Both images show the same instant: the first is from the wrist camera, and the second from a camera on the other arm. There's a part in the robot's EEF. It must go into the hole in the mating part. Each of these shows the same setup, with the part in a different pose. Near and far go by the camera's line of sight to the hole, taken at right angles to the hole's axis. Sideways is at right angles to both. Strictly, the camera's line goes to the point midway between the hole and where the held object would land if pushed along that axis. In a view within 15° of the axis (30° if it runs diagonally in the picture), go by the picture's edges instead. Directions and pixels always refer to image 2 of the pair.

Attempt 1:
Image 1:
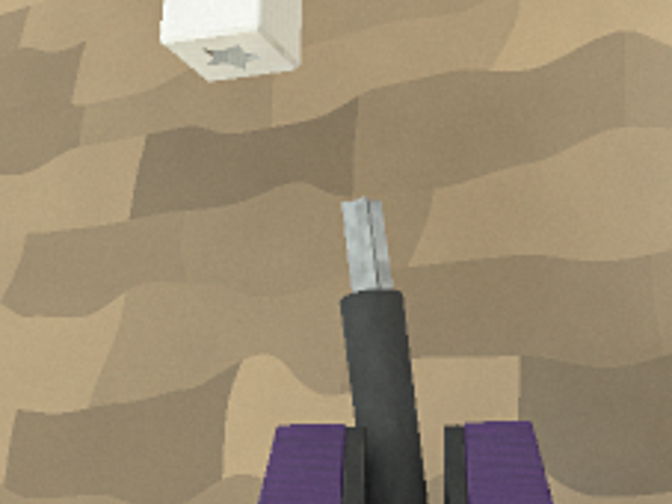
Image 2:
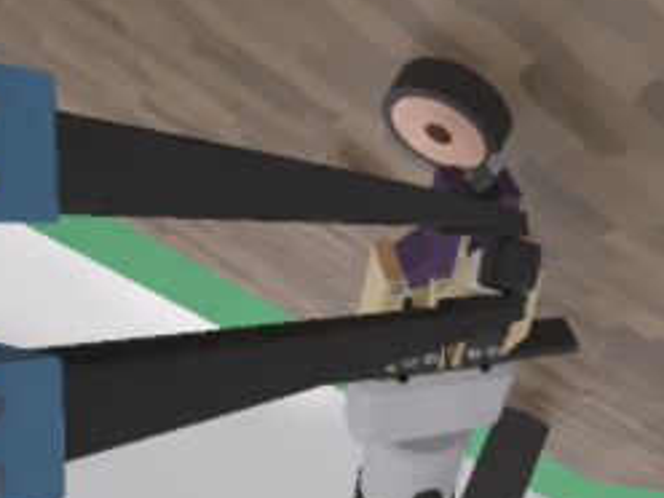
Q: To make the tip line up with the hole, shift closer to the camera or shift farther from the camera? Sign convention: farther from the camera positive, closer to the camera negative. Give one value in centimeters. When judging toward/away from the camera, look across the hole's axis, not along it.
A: -2.1

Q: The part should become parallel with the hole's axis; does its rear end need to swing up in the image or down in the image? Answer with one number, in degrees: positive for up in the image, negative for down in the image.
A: 4
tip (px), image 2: (500, 158)
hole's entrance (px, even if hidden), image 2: (483, 273)

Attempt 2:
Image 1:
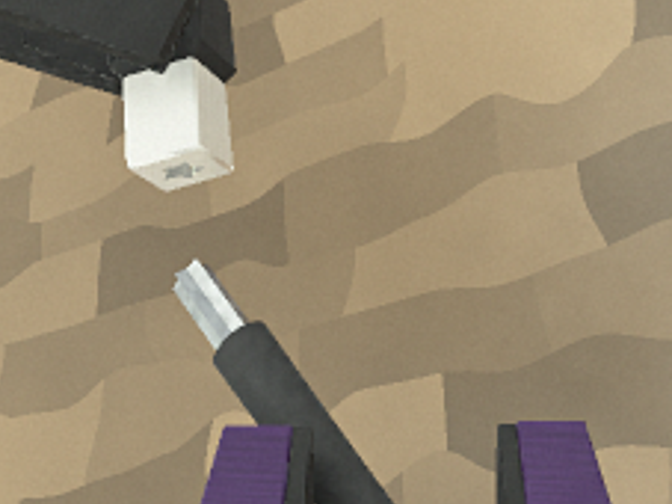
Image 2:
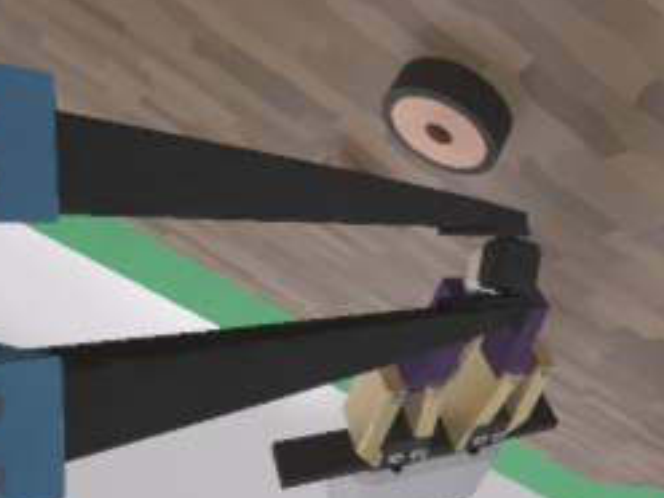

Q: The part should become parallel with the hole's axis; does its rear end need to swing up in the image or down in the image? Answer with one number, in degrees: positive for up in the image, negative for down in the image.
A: 13
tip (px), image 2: (468, 281)
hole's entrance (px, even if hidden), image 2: (483, 273)
